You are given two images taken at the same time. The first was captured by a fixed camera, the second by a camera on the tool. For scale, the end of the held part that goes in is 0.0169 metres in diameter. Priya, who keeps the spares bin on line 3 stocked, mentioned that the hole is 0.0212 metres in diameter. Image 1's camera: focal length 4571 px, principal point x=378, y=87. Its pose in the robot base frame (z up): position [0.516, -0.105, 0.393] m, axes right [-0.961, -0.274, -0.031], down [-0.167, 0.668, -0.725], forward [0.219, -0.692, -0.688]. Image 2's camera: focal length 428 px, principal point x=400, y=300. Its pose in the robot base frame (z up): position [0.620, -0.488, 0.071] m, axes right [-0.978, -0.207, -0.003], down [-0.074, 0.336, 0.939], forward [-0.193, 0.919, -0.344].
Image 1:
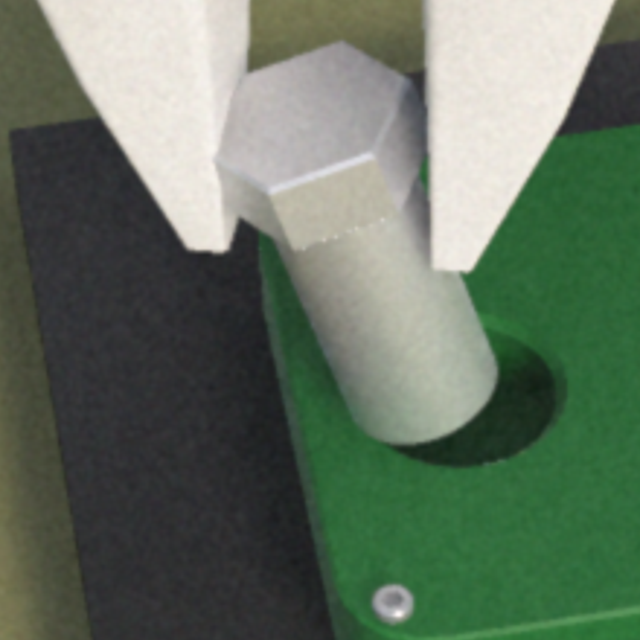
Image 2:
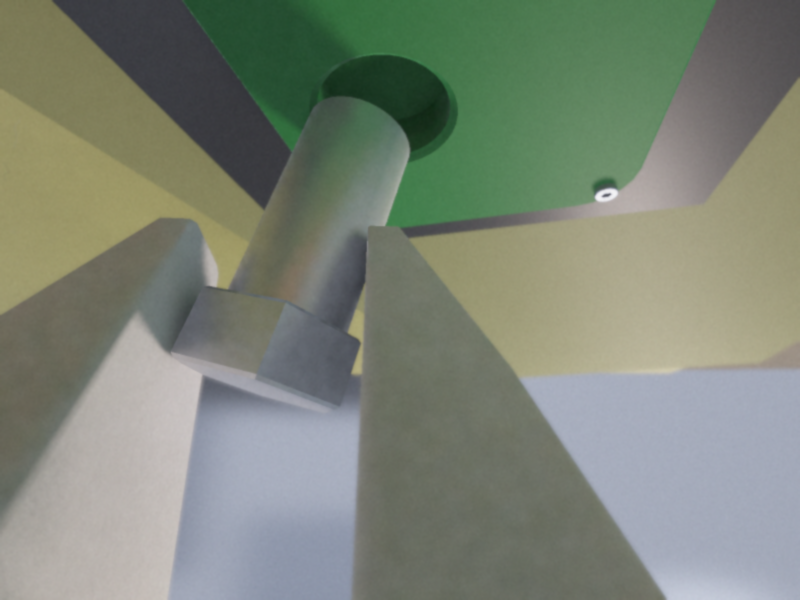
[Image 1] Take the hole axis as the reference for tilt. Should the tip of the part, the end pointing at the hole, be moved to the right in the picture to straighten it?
No
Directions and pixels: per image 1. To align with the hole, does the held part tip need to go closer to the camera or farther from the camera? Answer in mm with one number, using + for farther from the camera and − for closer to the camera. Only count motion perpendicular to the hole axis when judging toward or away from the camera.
1.8
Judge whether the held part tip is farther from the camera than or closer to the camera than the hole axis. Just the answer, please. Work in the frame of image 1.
Closer
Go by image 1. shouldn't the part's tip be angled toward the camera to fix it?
no
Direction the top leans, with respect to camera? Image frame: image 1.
Away from the camera.
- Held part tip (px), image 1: x=423, y=386
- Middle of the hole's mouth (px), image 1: x=461, y=388
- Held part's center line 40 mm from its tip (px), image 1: x=311, y=125
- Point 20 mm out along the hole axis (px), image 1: x=458, y=262
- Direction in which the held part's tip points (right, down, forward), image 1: [0.30, 0.72, 0.62]
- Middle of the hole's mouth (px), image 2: x=384, y=118
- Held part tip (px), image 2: x=359, y=139
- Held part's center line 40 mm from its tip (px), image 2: x=264, y=375
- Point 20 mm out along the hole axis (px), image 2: x=381, y=228
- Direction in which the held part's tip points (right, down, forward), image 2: [0.27, -0.89, 0.36]
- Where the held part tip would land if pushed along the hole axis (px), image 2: x=359, y=127
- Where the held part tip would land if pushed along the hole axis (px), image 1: x=423, y=402
